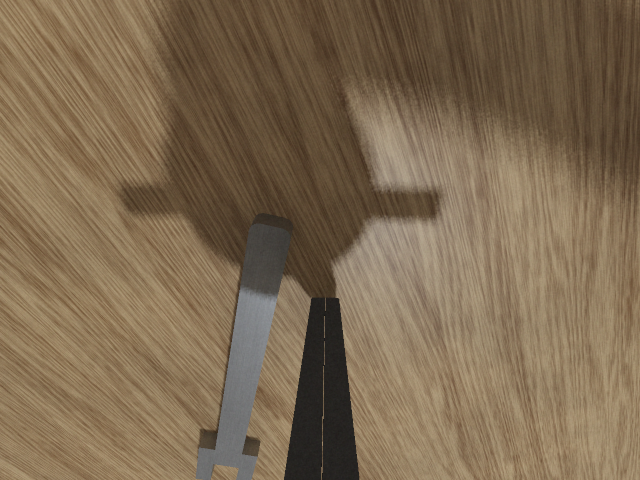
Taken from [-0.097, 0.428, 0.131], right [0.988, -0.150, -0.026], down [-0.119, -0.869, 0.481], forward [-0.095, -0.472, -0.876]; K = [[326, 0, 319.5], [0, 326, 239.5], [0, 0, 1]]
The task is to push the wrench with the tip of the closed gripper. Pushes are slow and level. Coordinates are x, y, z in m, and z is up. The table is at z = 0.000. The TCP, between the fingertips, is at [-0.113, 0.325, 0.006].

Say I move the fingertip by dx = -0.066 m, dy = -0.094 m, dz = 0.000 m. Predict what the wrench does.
It slides along with almost no turn.

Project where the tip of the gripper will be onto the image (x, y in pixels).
[244, 426]
